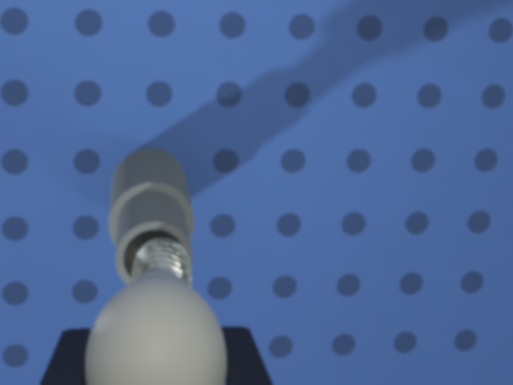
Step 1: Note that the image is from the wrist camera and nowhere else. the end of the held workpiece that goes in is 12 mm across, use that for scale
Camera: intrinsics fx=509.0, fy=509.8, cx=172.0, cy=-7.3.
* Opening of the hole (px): (154, 258)
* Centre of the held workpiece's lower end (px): (162, 264)
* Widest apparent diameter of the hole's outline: 61 px
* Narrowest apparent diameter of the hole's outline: 56 px
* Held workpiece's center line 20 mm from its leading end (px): (157, 332)
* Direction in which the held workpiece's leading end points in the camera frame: [0.02, -0.04, 1.00]
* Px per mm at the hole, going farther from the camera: 4.3
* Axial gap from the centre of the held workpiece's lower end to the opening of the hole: 3.3 mm
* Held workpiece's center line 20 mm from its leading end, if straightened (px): (169, 341)
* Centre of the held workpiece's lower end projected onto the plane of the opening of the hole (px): (161, 254)

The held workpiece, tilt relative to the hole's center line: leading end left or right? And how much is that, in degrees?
5° right

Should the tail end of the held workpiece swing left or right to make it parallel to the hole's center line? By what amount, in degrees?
5° right

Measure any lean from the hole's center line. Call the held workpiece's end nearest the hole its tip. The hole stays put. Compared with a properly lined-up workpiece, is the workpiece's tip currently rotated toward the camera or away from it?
The tip is rotated 5° away from the camera.

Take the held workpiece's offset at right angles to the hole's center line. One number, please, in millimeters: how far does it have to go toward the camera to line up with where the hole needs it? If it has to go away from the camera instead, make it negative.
-0.6 mm

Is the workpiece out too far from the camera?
No

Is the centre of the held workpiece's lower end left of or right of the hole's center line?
Right
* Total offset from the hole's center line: 1.8 mm
